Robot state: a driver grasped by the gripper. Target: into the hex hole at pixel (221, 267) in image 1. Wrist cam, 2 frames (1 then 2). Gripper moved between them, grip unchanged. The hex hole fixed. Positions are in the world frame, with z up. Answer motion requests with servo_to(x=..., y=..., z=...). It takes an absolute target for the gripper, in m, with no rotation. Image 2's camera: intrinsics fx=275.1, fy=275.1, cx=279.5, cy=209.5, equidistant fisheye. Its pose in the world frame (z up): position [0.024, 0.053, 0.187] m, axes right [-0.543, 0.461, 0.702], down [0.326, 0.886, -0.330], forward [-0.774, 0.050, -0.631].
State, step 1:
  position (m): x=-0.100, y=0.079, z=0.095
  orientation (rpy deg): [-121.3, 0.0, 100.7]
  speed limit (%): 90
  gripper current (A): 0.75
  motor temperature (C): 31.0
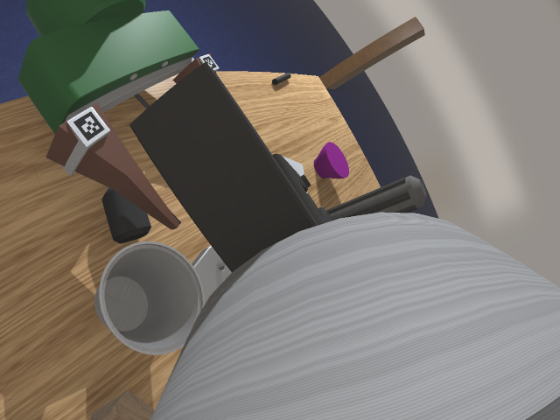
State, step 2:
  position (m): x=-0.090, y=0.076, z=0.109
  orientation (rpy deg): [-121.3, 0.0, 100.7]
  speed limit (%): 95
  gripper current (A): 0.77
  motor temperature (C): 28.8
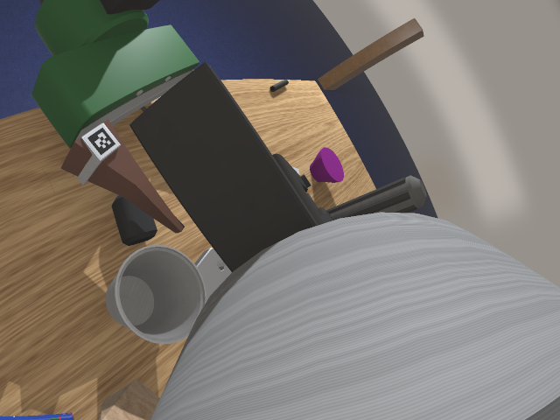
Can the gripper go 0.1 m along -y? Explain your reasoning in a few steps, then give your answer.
Now at x=-0.090, y=0.076, z=0.109
Move by x=0.000, y=-0.100, z=0.000
x: -0.090 + 0.000 = -0.090
y: 0.076 - 0.100 = -0.024
z: 0.109 + 0.000 = 0.109
Answer: servo_to(x=-0.090, y=-0.024, z=0.109)
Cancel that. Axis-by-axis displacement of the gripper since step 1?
x=0.010, y=-0.003, z=0.014
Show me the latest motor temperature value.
28.8 C
